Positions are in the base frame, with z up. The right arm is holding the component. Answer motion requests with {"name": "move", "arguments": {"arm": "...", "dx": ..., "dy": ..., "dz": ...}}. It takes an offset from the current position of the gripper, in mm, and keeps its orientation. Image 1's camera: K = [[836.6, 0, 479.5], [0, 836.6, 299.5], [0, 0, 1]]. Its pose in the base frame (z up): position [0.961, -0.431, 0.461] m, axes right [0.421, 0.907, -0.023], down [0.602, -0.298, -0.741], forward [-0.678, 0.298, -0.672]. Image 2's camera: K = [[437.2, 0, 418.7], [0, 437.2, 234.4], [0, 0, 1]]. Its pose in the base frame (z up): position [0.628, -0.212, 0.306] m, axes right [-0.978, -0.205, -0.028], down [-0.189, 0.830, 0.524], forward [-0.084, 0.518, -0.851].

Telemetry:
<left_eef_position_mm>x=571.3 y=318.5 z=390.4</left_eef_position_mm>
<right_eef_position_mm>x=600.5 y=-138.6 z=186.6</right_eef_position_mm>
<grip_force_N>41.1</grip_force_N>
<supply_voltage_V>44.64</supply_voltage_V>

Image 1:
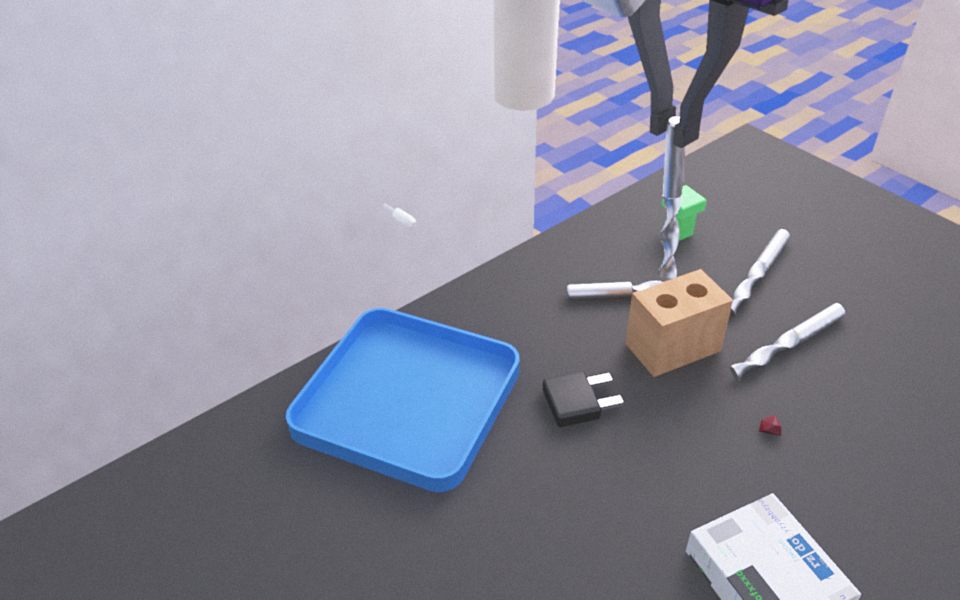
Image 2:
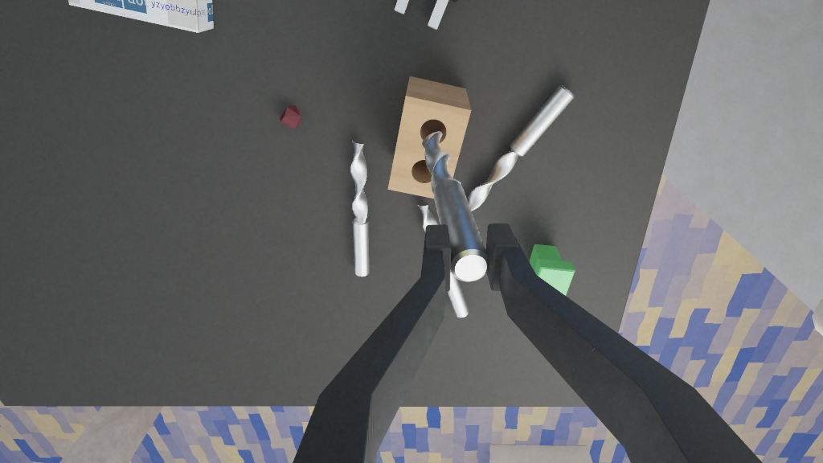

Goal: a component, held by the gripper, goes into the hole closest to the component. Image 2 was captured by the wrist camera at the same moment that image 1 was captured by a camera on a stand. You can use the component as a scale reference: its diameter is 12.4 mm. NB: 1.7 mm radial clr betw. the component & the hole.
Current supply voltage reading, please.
44.64 V
